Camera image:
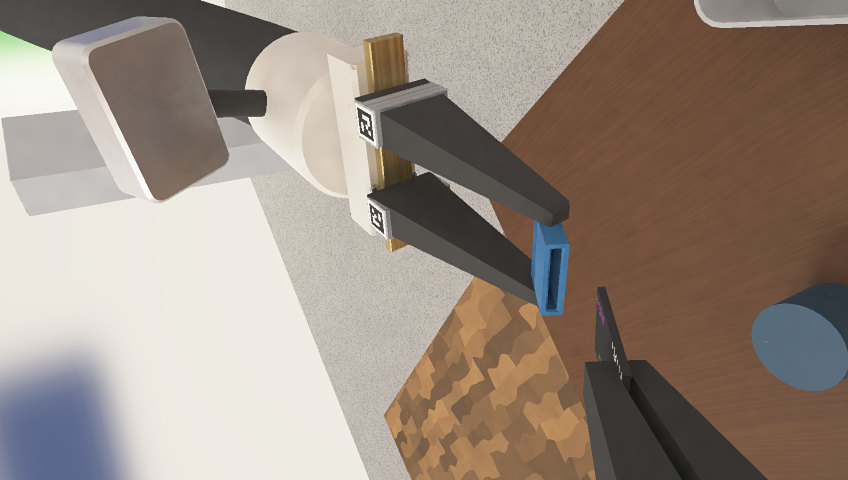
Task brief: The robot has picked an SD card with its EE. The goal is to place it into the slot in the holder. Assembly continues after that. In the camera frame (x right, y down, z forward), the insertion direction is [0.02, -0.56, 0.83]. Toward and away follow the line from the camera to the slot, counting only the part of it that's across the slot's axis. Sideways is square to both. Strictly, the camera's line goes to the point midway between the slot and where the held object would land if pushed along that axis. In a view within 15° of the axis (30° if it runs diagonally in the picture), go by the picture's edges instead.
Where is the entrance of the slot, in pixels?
(554, 281)

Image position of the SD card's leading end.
(599, 318)

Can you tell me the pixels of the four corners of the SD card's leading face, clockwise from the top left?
(597, 286), (605, 286), (601, 347), (594, 348)

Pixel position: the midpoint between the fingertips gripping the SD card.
(612, 373)

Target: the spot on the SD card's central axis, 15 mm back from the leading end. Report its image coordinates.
(609, 356)

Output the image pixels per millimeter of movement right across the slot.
3.1

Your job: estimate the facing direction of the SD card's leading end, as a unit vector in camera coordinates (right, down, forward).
[0.08, -0.57, 0.82]

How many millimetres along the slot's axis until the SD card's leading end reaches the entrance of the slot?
22.0 mm

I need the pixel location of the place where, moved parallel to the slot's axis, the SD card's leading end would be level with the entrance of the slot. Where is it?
(582, 272)

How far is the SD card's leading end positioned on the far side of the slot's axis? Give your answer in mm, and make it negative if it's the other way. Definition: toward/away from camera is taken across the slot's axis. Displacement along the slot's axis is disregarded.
-0.3

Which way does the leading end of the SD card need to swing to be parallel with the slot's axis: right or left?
Left

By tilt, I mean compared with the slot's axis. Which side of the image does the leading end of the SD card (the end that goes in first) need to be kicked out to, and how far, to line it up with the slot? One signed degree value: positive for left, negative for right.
4°

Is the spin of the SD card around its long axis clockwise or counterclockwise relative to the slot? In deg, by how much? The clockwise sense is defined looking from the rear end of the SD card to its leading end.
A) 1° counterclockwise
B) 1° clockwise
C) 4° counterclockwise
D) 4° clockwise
C

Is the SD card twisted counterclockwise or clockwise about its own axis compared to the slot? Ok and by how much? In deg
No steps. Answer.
Counterclockwise, 4°

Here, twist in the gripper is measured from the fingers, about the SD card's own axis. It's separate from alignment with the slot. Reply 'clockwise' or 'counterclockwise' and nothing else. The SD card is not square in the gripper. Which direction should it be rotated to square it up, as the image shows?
clockwise

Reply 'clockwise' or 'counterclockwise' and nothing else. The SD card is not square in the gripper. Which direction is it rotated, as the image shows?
counterclockwise

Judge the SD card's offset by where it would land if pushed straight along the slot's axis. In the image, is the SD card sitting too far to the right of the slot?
Yes

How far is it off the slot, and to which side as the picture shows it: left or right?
9.3 mm to the right
